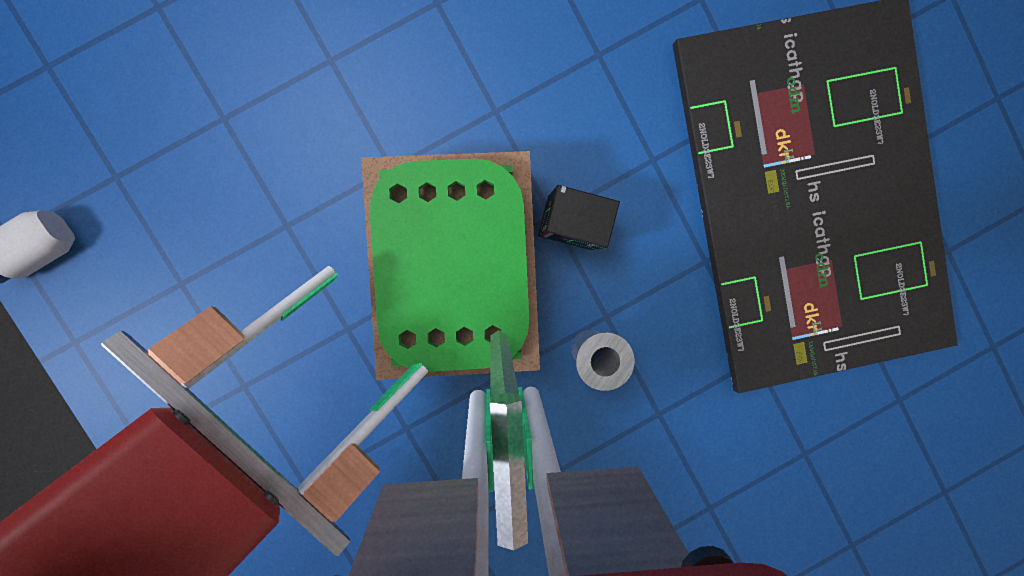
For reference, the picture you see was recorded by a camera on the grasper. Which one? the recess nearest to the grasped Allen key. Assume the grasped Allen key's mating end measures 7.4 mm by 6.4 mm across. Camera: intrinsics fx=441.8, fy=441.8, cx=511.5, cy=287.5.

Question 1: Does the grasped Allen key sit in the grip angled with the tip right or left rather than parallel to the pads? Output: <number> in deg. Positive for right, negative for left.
0.0
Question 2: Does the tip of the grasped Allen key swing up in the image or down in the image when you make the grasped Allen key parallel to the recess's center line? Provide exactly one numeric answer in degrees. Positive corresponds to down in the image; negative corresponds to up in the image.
2.0
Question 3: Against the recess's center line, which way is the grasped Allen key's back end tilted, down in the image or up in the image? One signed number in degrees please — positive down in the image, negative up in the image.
2.0
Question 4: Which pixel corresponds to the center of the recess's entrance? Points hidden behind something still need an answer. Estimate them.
(493, 334)
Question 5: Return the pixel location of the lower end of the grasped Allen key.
(499, 339)
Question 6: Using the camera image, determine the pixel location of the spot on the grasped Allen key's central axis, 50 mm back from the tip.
(502, 377)
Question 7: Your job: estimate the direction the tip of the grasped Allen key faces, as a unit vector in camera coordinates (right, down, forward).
[-0.05, -0.09, 0.99]
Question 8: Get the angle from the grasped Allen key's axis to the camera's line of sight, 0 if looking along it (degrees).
11.8 degrees
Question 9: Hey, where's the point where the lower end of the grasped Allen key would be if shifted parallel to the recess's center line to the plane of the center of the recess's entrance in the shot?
(498, 334)
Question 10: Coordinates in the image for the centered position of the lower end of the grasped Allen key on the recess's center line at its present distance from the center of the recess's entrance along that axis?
(493, 339)
